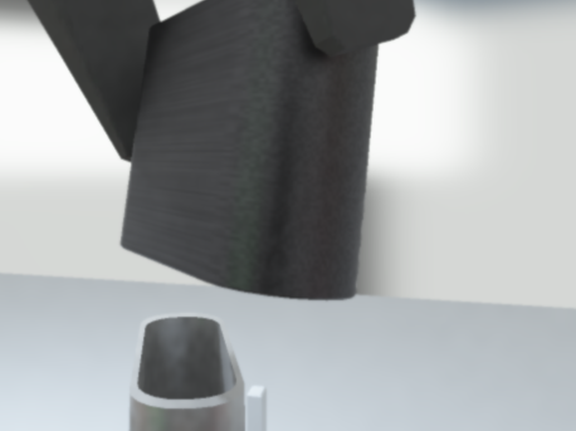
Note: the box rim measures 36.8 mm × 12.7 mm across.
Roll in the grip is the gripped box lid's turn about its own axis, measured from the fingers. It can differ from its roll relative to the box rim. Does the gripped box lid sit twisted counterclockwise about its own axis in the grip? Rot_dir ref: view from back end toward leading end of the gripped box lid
no
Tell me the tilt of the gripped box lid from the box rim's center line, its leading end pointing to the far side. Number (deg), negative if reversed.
-3
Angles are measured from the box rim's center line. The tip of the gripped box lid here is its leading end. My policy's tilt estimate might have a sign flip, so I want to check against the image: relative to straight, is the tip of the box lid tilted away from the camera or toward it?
The tip is tilted toward the camera.
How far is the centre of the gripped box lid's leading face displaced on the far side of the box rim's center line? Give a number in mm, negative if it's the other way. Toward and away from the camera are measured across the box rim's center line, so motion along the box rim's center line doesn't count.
0
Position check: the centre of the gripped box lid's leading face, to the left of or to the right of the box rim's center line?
right
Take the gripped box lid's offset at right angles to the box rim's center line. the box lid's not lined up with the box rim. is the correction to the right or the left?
to the left
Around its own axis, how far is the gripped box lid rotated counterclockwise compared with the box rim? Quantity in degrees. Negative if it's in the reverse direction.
24
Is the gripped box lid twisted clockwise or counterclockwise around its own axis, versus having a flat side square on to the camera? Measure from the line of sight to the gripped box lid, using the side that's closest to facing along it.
counterclockwise
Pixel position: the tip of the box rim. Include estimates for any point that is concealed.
(184, 349)
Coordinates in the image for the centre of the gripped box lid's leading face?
(221, 266)
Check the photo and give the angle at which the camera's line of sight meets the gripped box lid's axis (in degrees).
83°
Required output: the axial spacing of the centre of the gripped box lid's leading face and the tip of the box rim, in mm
11 mm
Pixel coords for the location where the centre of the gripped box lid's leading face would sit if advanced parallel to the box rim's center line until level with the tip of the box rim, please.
(221, 349)
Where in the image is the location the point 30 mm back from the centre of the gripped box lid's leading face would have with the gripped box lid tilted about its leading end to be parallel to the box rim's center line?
(220, 40)
